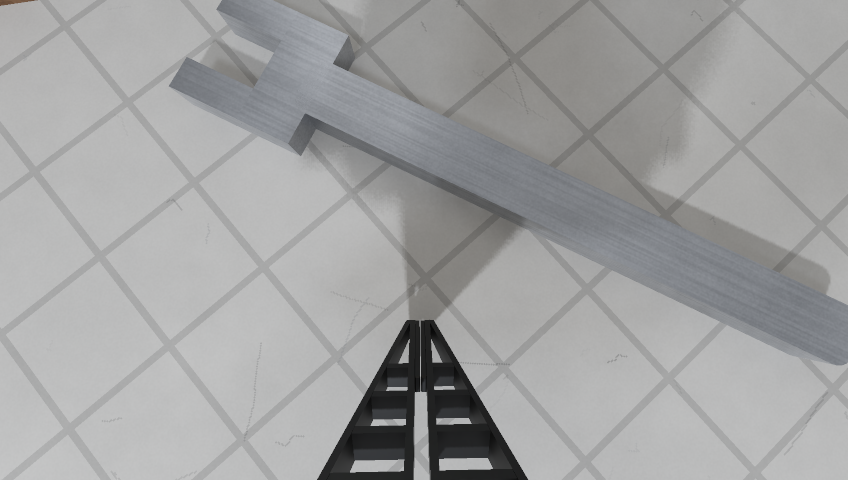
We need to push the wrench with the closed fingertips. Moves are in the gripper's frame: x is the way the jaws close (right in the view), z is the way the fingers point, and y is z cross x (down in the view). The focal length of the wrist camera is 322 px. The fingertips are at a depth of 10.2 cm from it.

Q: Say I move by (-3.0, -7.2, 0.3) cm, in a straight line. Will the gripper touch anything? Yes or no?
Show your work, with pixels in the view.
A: Path of the gripper's tip: (420, 326) to (298, 78)
Height above the table: 0.4 cm to 3.3 cm
Nothing is in the way.
Answer: No
